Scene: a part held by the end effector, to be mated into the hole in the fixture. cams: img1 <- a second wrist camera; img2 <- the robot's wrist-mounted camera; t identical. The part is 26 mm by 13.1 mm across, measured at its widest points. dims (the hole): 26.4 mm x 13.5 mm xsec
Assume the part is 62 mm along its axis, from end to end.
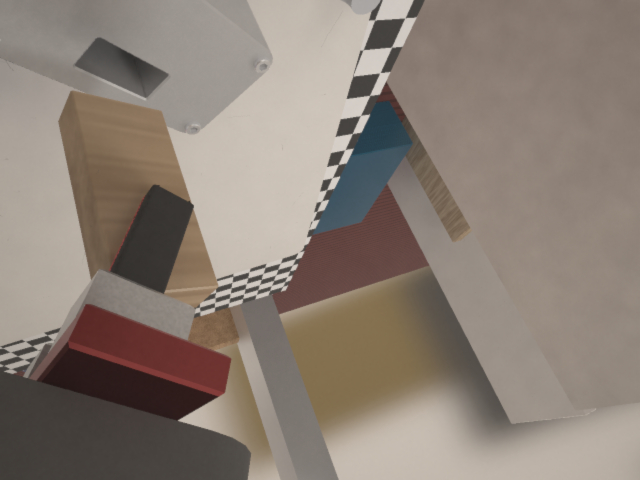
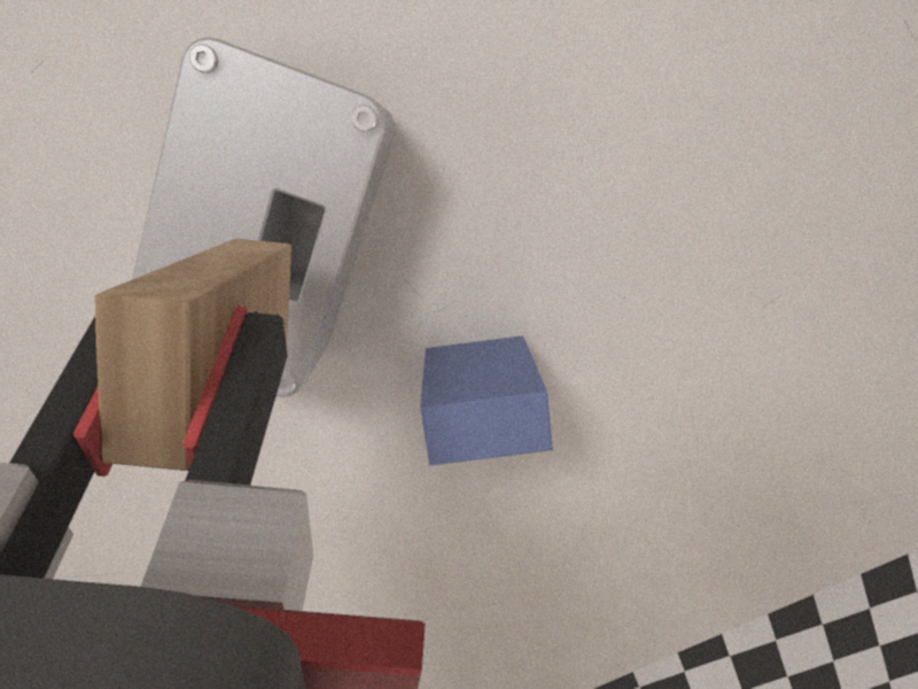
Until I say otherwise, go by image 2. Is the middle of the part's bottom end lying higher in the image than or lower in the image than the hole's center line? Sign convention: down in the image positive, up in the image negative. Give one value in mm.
8
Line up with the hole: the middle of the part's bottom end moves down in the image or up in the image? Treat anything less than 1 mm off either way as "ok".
Up
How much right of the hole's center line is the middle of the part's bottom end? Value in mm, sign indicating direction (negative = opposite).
-1
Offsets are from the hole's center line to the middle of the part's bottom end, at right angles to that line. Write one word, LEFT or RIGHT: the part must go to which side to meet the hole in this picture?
RIGHT
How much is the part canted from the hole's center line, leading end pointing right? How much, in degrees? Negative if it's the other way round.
0.8
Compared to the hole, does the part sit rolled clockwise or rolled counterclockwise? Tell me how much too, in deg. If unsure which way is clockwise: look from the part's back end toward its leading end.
13.2 deg counterclockwise
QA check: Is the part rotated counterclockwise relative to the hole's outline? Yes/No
Yes
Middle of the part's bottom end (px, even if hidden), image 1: (112, 115)
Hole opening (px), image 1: (124, 71)
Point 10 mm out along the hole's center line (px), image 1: (131, 94)
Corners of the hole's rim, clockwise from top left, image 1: (98, 37), (169, 75), (146, 99), (74, 67)
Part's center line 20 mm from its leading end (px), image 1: (126, 168)
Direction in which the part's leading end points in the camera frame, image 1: [-0.37, -0.86, 0.36]
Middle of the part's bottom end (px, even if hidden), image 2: (261, 296)
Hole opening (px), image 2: (286, 247)
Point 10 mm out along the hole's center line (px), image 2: (276, 253)
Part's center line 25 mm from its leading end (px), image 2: (226, 323)
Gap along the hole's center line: 22 mm
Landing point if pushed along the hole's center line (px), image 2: (282, 279)
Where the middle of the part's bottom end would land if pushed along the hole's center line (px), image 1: (98, 63)
